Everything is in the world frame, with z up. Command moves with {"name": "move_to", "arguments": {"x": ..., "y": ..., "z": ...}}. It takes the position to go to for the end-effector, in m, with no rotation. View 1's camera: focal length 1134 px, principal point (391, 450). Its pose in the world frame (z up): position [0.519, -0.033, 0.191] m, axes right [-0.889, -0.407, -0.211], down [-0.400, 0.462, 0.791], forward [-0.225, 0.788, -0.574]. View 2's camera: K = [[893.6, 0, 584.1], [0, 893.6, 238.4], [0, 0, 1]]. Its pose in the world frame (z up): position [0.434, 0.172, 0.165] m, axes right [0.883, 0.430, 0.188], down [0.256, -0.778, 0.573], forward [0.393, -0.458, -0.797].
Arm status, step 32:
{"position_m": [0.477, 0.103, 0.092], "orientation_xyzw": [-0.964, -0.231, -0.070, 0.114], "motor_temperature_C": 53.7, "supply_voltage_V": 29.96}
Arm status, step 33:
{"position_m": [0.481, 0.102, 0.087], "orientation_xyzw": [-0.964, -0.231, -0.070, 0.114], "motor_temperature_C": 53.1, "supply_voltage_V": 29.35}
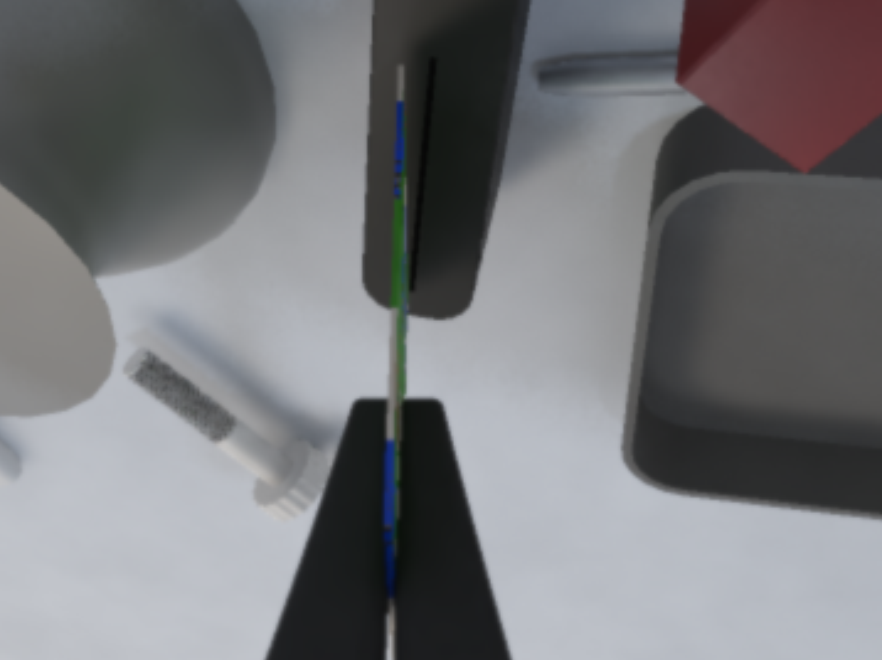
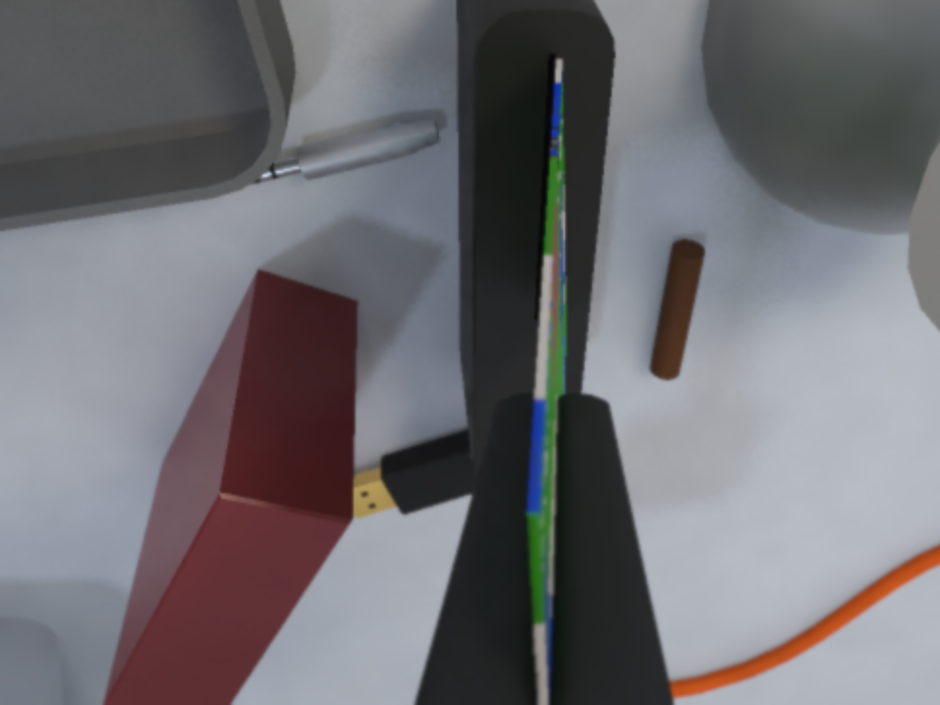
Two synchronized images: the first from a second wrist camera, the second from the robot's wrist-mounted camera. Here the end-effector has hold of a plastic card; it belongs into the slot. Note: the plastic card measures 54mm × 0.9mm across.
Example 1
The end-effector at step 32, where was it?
[0.477, 0.103, 0.092]
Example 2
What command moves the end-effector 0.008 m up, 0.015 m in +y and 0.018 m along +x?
{"name": "move_to", "arguments": {"x": 0.499, "y": 0.117, "z": 0.095}}
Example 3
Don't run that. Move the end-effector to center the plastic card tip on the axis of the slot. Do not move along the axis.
{"name": "move_to", "arguments": {"x": 0.479, "y": 0.101, "z": 0.087}}
